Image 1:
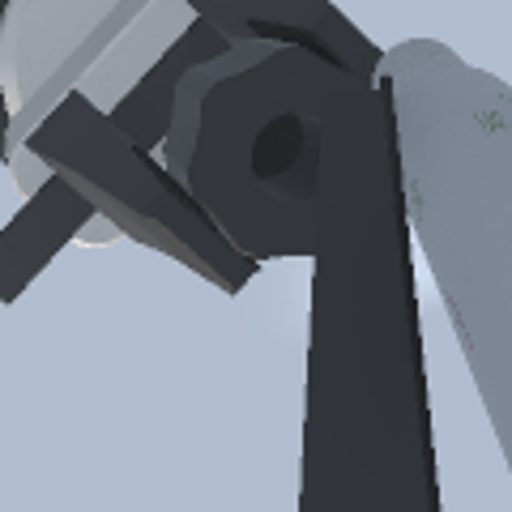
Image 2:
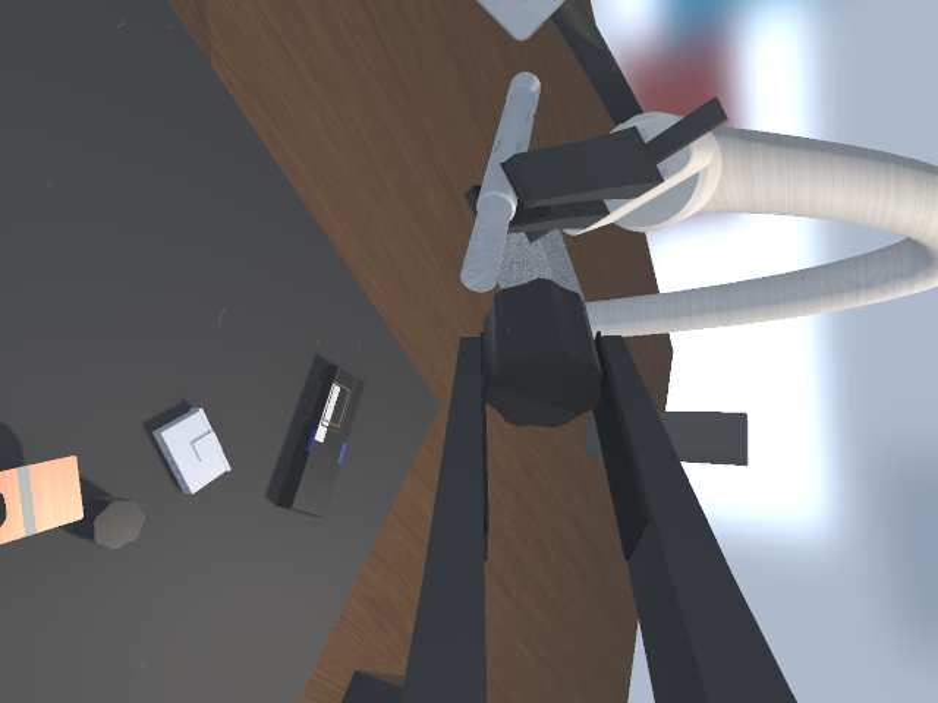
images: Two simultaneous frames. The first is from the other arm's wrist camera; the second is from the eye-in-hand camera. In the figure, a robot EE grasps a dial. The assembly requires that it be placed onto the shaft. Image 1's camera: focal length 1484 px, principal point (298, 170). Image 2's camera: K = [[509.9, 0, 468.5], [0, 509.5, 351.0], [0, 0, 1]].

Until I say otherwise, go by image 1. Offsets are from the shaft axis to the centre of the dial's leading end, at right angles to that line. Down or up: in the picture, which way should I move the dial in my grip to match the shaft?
up
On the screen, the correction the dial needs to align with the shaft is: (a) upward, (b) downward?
(a) upward
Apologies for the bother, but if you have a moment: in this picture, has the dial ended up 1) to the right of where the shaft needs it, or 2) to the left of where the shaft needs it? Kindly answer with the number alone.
2
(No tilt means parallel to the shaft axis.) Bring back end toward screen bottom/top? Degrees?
Toward screen top, 3°
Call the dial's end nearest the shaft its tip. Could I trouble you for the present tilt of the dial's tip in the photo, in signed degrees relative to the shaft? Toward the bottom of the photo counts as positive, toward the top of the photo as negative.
-3°
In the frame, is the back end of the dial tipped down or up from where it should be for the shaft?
down
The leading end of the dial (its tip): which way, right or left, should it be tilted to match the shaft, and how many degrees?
Left, 11°
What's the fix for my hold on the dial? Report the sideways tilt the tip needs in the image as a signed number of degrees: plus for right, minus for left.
-11°
